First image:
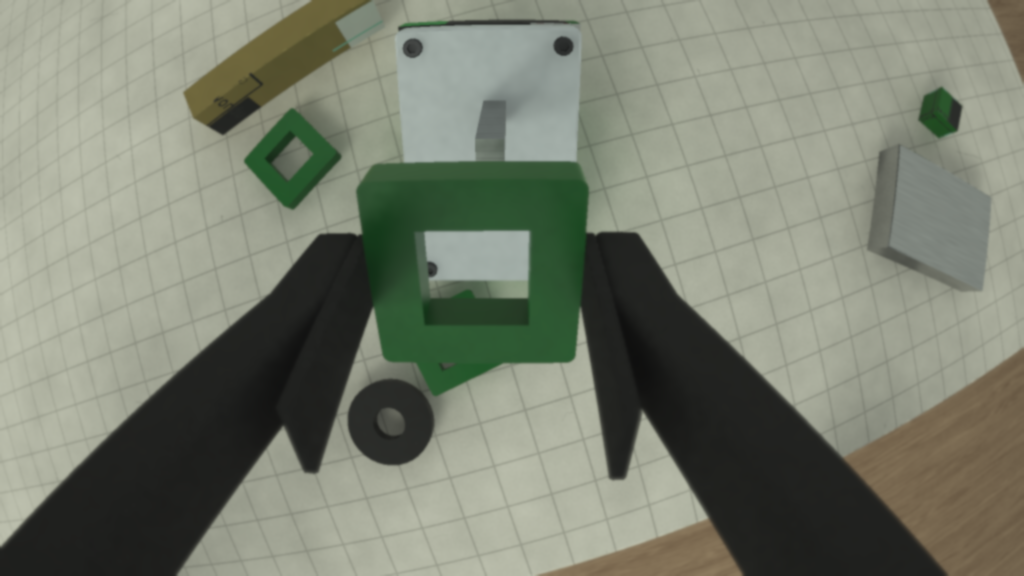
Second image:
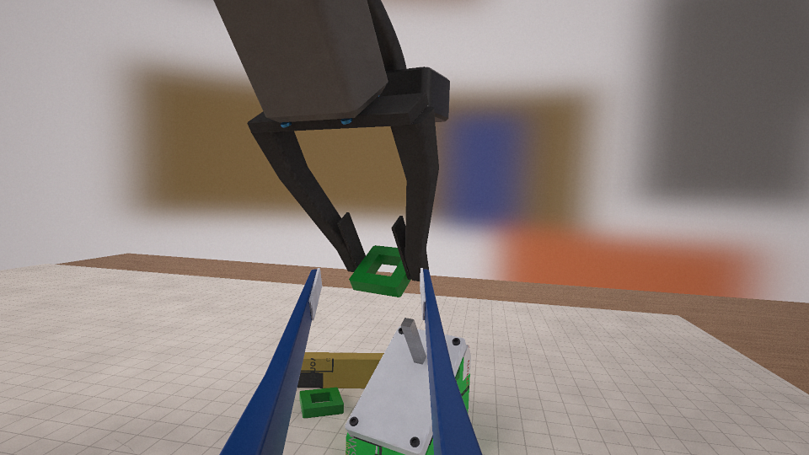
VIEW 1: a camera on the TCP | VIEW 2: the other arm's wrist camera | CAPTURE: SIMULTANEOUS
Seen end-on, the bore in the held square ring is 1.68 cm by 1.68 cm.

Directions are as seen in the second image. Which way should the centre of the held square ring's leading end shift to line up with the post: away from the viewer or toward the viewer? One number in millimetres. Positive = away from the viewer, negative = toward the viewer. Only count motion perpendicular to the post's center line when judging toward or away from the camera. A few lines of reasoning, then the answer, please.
The second image: leading end at (387, 274), post at (407, 322)
The first image: leading end at (477, 255), post at (489, 152)
Let g be the gap along the axis, d the offset away from the second image's camera, and s the offset to the right in the second image
s ≈ -1.7 mm
In the second image it looks 30.2 mm out along the axis: 0.69 g + 0.72 d = 30.2
In the first image it looks 16.8 mm out along the axis: 0.33 g - 0.66 d - 0.68 s = 16.8
Solving: g = 45.0 mm, d = -1.2 mm
Answer: +1.2

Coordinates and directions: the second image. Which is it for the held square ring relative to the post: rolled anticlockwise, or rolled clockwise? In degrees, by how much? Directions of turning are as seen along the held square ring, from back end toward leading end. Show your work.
Across its leading end, its midline runs from (365, 271) to (412, 278)
Matched to the post, that would run from (365, 271) to (412, 278)
So it's rolled about 0°
Answer: 0°
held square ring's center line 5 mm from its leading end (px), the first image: (475, 270)
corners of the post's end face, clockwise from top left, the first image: (474, 139), (504, 138), (504, 166), (475, 166)
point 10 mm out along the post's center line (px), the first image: (488, 167)
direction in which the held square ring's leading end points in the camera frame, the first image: [0.00, -0.54, 0.84]
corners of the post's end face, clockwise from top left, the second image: (404, 317), (414, 319), (409, 327), (400, 325)
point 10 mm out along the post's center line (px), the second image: (403, 312)
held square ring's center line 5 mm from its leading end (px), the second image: (385, 268)
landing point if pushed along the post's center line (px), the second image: (405, 324)
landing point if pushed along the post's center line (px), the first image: (488, 161)

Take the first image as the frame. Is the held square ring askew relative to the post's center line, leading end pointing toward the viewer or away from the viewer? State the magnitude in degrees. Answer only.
away, 1°

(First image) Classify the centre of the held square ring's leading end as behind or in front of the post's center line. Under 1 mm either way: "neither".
behind

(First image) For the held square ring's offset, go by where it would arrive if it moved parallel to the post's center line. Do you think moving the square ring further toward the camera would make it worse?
No
